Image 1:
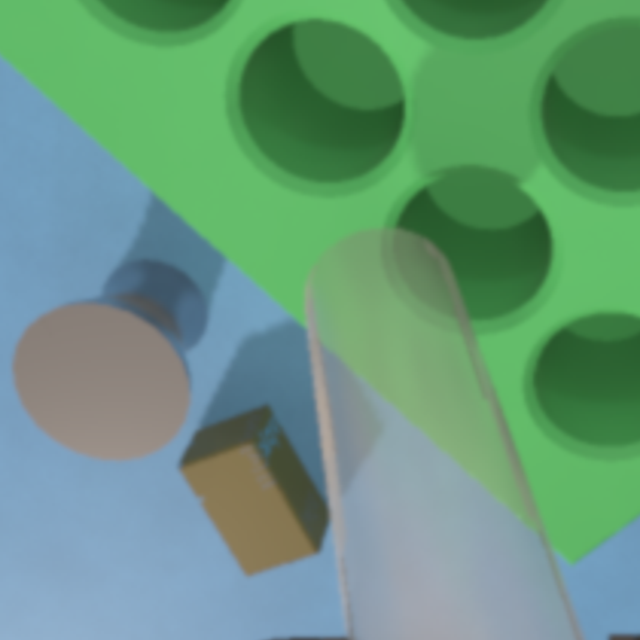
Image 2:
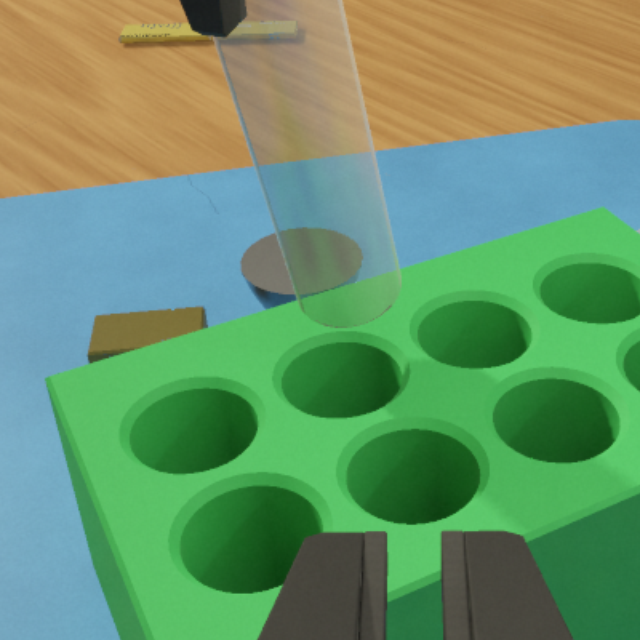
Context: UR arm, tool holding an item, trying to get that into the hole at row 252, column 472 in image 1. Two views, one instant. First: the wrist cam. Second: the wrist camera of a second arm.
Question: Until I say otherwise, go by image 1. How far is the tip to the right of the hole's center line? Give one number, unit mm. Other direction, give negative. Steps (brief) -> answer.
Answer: Tip at (380, 294), hole at (472, 252)
Gap along the axis ≈ 11.1 mm
Pushed straight in, it lands at (391, 262)
Its miss has a component of 75.5 px left
Scale that way ≈ 6.9 px/mm
Offset = 75.5 / 6.9 = 10.9 mm
Answer: -10.9

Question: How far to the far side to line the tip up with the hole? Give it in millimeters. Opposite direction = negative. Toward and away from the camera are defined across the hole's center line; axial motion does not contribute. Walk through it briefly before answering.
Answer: Image 1: tip at (380, 294), hole at (472, 252)
Image 2: tip at (350, 290), hole at (341, 372)
Let g be the gap along the axis, d the offset away from image 1's camera, and s the offset to the right in image 1
s ≈ -10.9 mm
In image 1 it looks 8.1 mm out along the axis: 0.4 g + 0.92 d + 0.07 s = 8.1
In image 2 it looks 15.9 mm out along the axis: 0.78 g + 0.38 d - 0.5 s = 15.9
Solving: g = 11.0 mm, d = 4.8 mm
Answer: -4.8
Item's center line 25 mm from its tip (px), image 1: (402, 388)
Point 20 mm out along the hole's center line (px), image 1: (459, 312)
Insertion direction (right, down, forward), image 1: [0.07, -0.45, 0.89]
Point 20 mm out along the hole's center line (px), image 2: (335, 287)
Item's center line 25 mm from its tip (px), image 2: (325, 198)
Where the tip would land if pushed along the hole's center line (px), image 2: (352, 335)

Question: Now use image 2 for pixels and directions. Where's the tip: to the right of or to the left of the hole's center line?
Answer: Right

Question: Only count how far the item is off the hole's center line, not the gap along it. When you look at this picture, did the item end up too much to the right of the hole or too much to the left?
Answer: right
